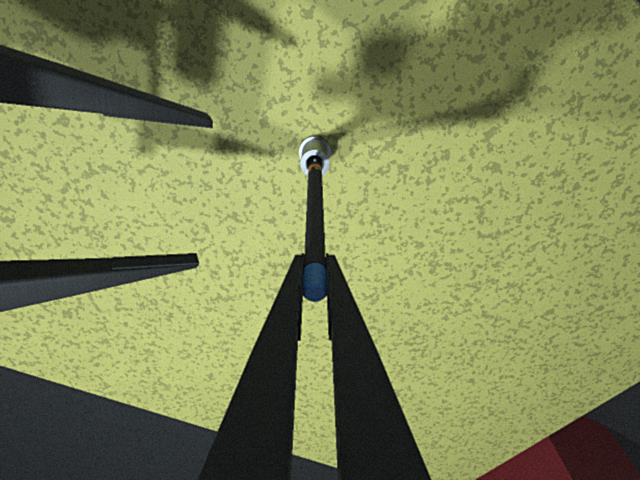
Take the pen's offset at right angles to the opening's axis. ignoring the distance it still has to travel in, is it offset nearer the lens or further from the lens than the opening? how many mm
nearer the lens, 3.8 mm
